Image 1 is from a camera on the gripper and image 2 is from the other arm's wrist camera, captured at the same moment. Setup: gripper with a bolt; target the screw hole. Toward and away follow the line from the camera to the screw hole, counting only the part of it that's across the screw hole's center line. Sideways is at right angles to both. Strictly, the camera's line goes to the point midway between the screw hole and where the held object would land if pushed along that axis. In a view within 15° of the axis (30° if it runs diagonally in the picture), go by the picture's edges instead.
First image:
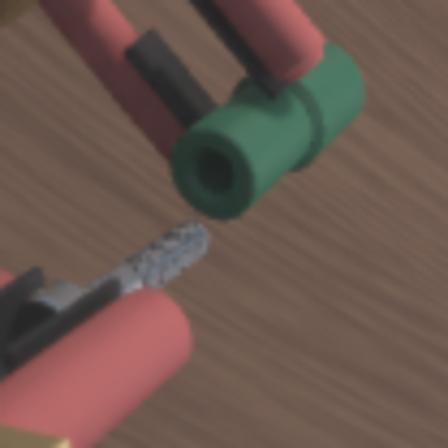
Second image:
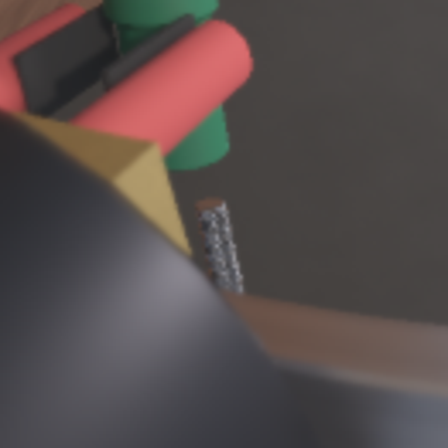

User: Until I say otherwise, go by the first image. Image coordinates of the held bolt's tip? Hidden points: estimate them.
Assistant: (193, 238)
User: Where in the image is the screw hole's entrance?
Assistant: (211, 175)
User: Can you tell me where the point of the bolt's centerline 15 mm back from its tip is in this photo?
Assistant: (132, 280)
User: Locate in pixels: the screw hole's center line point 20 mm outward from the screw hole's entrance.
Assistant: (139, 237)
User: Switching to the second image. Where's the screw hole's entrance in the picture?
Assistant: (184, 152)
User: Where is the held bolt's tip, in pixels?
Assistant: (210, 203)
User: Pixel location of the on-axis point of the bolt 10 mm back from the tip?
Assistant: (221, 261)
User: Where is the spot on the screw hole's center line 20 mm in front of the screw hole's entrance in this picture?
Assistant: (210, 268)
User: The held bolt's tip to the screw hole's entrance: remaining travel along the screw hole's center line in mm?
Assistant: 10.9 mm
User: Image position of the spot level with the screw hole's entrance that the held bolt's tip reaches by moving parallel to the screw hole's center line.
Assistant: (197, 139)
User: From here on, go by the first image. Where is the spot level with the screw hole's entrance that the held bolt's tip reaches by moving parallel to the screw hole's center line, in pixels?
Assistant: (229, 204)
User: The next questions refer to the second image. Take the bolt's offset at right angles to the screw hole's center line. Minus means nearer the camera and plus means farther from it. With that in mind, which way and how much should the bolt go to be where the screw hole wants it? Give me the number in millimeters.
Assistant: -4.0 mm
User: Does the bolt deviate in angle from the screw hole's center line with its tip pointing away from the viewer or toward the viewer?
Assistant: away
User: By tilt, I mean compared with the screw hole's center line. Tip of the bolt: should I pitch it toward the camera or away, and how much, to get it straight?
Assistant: Toward, 5°
